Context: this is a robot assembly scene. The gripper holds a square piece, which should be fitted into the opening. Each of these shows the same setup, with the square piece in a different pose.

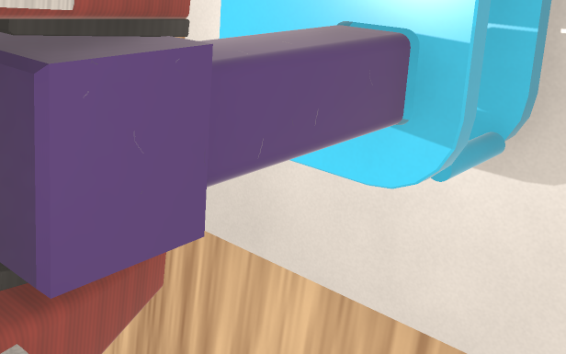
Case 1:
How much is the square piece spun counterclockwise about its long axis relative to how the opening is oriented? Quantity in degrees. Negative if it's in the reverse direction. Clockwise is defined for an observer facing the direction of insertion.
0

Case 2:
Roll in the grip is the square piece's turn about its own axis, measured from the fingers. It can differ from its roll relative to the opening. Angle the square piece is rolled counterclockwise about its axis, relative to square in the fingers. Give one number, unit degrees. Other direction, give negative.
0

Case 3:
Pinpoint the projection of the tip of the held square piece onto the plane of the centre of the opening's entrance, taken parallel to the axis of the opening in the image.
(372, 72)

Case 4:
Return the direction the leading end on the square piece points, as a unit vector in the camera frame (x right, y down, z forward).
[0.73, -0.12, 0.67]

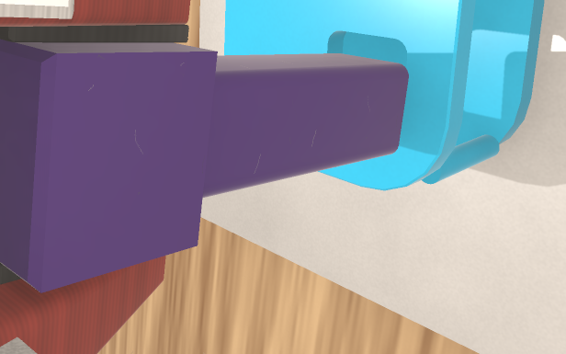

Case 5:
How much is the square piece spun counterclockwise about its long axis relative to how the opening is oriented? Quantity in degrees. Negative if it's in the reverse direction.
0

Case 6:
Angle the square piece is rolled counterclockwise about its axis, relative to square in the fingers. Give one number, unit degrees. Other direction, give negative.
0

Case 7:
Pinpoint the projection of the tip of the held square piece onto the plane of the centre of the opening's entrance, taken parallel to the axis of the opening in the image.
(382, 96)

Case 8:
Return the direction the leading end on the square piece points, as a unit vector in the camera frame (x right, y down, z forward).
[0.73, -0.04, 0.69]

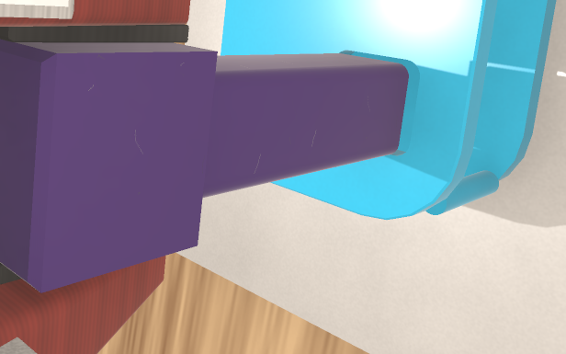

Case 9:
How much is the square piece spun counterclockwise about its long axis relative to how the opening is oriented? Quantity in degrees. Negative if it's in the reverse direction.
0

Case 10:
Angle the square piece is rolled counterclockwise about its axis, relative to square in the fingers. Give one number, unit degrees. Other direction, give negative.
0

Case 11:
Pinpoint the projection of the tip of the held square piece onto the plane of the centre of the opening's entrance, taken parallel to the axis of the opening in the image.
(370, 101)

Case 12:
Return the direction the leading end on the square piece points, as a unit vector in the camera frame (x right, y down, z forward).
[0.73, -0.04, 0.69]

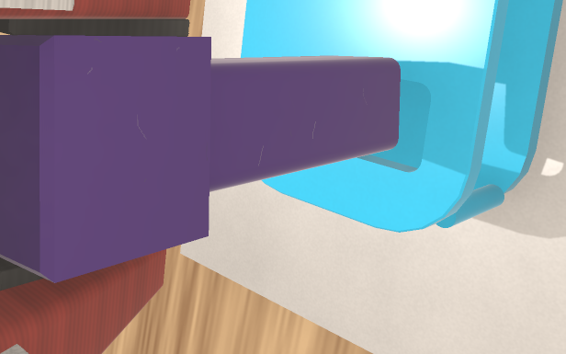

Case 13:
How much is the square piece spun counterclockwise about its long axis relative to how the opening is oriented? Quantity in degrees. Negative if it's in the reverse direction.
7

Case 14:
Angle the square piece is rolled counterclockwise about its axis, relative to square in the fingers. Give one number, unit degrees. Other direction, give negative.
7

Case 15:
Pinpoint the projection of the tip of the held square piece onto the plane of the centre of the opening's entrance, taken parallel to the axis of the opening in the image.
(388, 97)

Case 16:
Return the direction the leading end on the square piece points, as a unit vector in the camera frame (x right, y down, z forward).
[0.71, -0.04, 0.70]

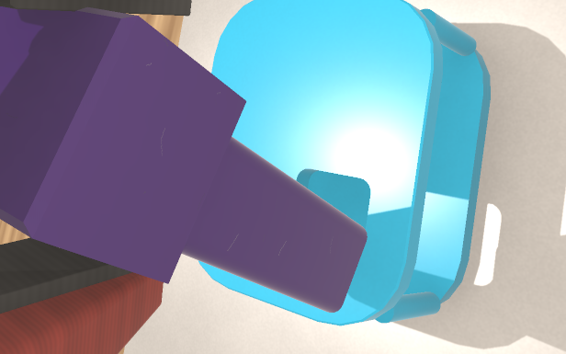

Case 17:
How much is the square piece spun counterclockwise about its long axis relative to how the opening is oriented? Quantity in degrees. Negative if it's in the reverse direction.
-6

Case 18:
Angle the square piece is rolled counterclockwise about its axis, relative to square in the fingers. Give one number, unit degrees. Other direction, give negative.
-1

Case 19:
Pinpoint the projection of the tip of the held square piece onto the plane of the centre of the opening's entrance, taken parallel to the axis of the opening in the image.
(353, 255)

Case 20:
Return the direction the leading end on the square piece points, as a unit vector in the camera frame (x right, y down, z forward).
[0.58, 0.41, 0.71]

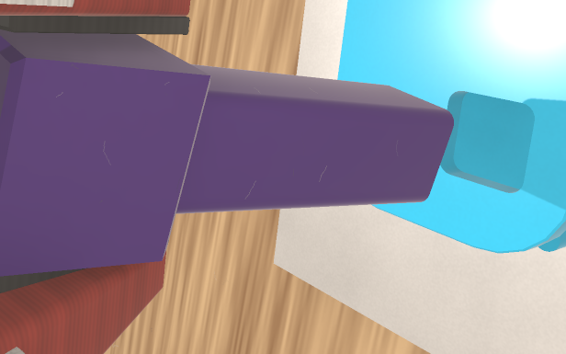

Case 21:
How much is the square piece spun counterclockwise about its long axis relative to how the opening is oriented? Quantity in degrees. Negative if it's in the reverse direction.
-8

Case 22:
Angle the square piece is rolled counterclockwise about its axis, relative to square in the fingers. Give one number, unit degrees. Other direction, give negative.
-8

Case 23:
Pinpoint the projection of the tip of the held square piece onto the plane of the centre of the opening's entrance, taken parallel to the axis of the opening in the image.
(486, 132)

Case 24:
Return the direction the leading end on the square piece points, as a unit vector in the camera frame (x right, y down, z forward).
[0.83, 0.07, 0.55]

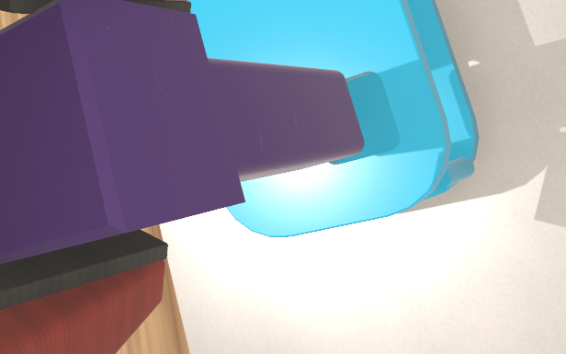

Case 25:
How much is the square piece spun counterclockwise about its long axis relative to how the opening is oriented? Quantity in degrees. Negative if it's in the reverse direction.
0

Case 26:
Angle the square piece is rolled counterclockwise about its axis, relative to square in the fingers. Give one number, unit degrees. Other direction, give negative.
28

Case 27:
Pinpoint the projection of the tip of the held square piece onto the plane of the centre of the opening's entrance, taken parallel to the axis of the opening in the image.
(351, 118)

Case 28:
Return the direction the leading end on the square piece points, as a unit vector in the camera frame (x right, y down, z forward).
[0.58, 0.03, 0.81]

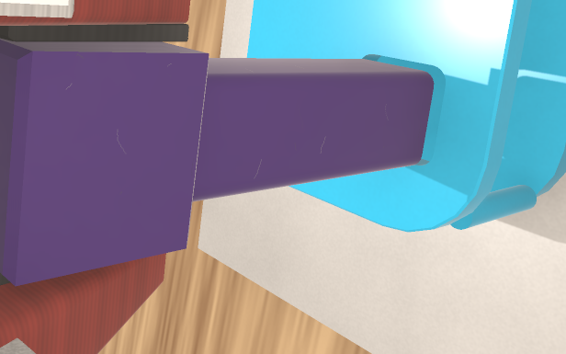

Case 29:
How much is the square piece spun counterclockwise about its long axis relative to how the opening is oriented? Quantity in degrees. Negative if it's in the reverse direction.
0

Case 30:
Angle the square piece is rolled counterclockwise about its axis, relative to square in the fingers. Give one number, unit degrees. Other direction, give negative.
-1

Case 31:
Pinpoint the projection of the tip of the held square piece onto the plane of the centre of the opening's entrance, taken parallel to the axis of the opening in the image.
(392, 110)

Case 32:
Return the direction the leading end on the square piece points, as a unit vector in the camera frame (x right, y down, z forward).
[0.79, -0.01, 0.61]
